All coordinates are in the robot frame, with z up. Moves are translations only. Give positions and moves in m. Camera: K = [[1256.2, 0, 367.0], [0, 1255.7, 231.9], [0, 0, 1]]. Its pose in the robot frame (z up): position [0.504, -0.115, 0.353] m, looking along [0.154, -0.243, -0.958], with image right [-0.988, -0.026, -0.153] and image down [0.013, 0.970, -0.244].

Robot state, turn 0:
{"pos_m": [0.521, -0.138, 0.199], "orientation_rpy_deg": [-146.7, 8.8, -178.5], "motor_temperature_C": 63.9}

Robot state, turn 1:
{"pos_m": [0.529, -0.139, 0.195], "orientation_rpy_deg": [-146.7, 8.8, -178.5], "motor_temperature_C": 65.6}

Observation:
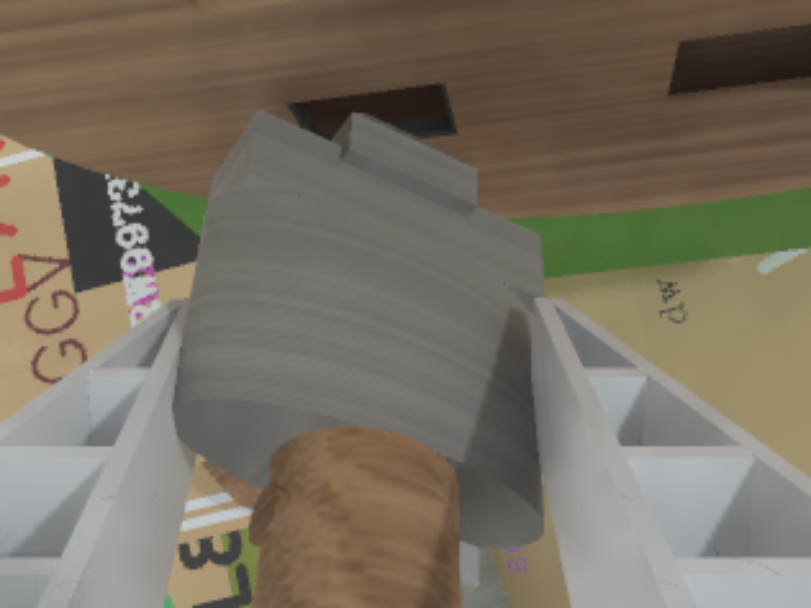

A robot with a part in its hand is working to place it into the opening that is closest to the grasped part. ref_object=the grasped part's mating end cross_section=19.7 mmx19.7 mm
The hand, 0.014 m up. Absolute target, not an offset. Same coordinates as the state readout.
[0.529, -0.139, 0.209]
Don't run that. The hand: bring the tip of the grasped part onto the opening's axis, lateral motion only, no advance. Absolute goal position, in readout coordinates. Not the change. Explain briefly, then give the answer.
Now at [0.529, -0.139, 0.195]
Move by [0.000, 0.000, 0.002]
x: 0.529 + 0.000 = 0.529
y: -0.139 + 0.000 = -0.139
z: 0.195 + 0.002 = 0.197
=> [0.529, -0.139, 0.197]
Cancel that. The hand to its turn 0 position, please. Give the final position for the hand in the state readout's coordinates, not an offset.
[0.521, -0.138, 0.199]
